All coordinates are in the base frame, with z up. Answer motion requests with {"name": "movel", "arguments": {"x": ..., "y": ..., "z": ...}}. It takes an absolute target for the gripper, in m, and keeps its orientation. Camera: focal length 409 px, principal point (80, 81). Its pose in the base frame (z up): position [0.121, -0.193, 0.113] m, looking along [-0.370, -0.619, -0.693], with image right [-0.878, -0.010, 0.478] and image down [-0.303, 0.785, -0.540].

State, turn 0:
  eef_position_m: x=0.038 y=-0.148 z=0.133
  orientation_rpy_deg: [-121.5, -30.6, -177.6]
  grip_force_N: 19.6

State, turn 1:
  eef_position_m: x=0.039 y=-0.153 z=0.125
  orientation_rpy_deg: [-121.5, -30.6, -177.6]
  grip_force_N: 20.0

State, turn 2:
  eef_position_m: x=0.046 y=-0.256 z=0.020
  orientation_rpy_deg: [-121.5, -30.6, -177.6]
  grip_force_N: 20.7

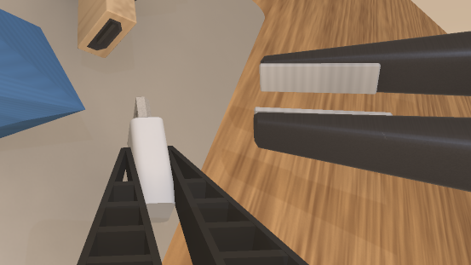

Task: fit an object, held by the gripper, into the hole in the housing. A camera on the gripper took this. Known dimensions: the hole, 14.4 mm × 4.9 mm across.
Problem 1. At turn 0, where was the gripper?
x=0.038 y=-0.148 z=0.133
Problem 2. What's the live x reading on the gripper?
0.046
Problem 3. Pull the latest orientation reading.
[-121.5, -30.6, -177.6]
